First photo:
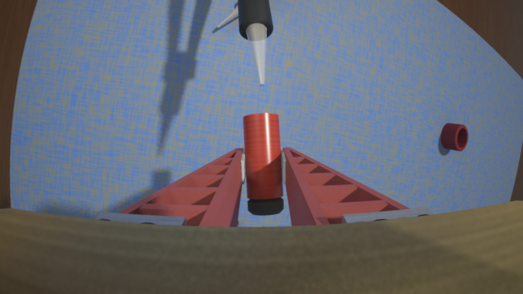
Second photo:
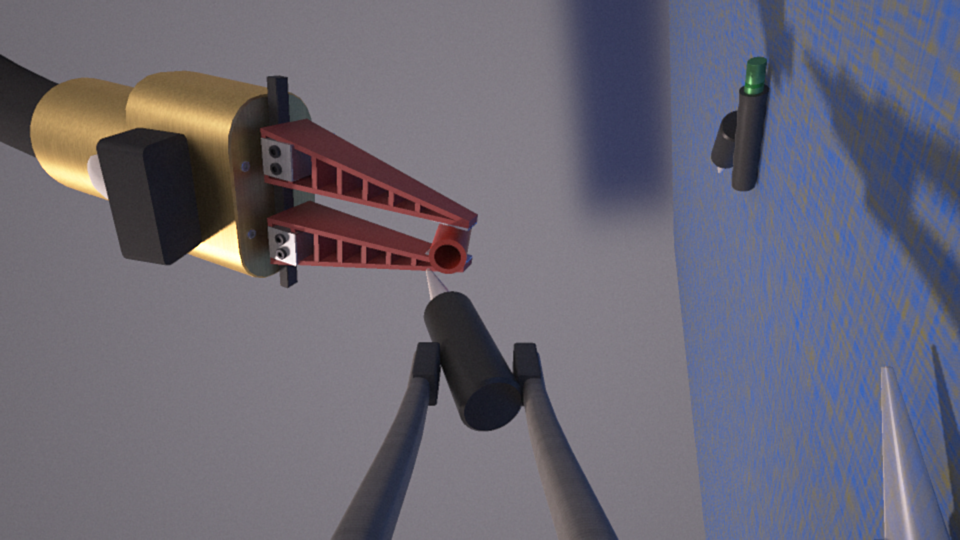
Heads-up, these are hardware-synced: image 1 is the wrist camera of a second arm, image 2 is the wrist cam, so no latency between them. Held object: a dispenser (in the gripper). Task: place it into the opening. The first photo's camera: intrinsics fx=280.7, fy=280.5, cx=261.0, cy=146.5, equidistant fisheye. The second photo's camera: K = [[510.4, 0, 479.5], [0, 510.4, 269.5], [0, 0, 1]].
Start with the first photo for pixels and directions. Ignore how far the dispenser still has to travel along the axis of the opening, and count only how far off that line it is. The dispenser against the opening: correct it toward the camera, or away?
away
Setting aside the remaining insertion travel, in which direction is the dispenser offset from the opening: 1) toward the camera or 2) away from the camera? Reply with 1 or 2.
1
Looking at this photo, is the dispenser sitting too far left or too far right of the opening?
It's sitting too far right.
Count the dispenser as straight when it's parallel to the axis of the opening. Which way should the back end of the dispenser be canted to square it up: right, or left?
It should be canted right.
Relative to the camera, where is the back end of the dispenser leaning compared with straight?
Away from the camera
